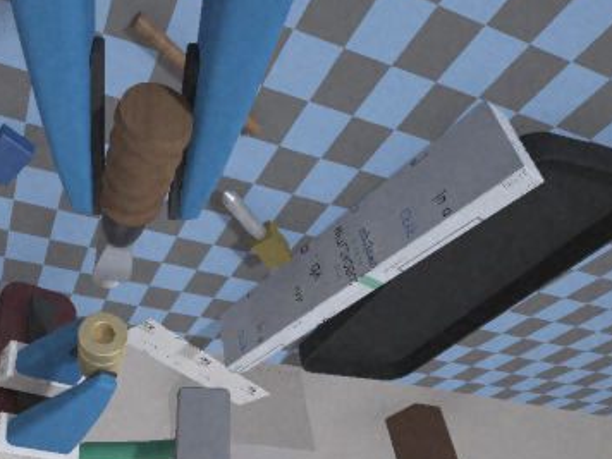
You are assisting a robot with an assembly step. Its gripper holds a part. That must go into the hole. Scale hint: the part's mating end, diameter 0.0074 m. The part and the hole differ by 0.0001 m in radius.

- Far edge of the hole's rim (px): [104, 322]
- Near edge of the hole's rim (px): [102, 343]
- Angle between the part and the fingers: 20°
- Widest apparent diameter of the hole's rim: 23 px
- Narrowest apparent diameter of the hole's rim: 21 px
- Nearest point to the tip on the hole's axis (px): [109, 270]
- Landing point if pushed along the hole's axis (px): [100, 337]
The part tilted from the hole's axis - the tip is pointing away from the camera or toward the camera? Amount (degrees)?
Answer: Away, 5°
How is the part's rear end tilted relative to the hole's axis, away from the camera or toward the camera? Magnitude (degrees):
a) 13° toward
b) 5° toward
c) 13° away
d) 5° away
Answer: b
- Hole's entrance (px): [103, 333]
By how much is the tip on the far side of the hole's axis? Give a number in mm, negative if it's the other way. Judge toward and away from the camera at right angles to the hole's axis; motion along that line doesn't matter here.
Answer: -1.7
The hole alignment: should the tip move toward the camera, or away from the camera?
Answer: Away
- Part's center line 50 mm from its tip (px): [150, 131]
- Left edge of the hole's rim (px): [91, 331]
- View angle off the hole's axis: 28°
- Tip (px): [106, 275]
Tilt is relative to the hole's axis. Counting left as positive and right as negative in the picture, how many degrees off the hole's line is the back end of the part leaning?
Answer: -6°
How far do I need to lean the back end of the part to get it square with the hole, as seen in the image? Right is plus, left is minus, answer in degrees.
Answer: -6°
